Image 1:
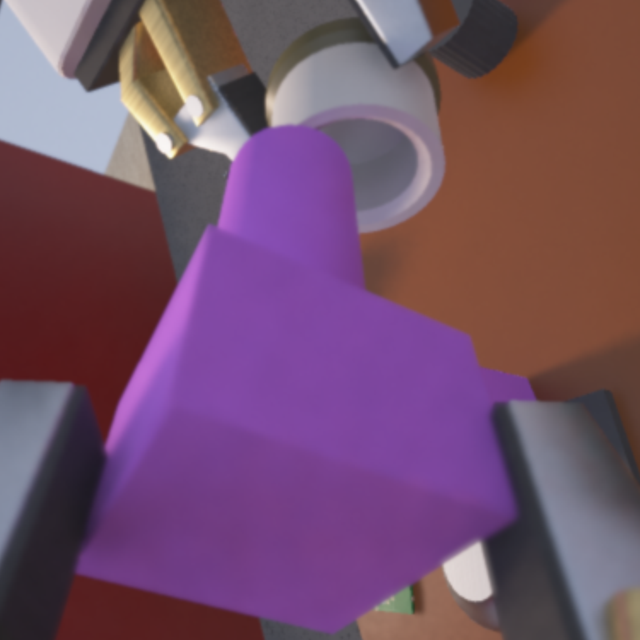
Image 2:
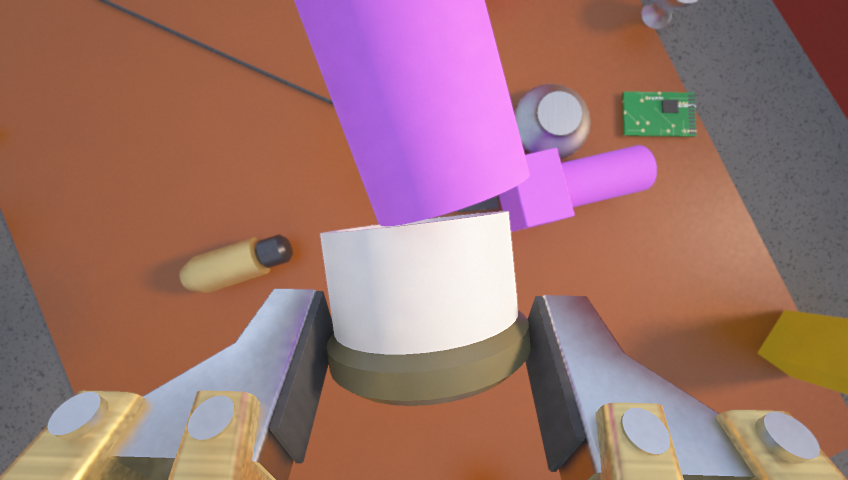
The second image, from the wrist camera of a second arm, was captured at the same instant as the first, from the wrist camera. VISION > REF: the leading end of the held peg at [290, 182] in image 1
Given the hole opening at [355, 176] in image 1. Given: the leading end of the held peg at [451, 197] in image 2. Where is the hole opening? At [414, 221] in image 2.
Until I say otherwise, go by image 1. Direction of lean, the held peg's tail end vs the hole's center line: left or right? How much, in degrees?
right, 0.8°
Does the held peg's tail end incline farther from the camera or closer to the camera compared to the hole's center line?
closer
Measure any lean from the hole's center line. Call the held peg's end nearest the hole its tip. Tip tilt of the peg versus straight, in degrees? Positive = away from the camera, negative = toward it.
+15.2°
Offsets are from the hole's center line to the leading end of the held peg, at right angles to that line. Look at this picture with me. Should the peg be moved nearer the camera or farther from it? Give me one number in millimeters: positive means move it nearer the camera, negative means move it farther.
-1.9 mm
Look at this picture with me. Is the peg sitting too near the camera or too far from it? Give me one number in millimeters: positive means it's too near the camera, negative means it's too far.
+1.9 mm
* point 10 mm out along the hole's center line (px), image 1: [357, 218]
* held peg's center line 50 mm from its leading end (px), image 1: [279, 406]
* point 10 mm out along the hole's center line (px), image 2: [407, 163]
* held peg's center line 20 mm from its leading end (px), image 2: [404, 50]
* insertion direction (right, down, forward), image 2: [0.12, 0.99, 0.08]
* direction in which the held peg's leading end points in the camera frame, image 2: [0.32, 0.92, 0.23]
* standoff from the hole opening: 3.0 mm
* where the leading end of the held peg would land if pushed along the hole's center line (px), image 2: [453, 218]
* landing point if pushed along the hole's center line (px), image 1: [291, 170]
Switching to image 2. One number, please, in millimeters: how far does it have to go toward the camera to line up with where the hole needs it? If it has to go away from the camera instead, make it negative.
-10.1 mm
